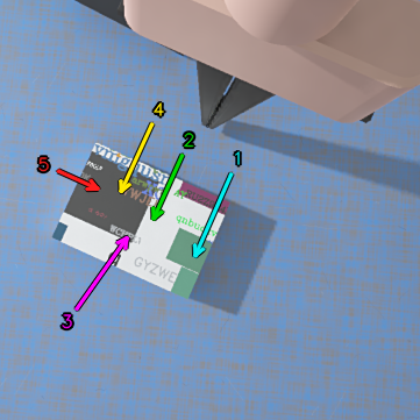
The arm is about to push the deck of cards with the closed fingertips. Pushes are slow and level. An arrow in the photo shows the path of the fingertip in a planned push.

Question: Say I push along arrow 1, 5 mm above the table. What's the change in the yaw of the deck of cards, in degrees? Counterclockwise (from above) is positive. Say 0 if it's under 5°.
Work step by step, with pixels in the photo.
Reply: The push goes from (231, 174) to (195, 255).
In the photo, it goes mostly down.
The center of mass is at (141, 220).
The push's line passes right of the center of mass.
Pushing down, right of the center of mass, turns it clockwise.
Answer: -35
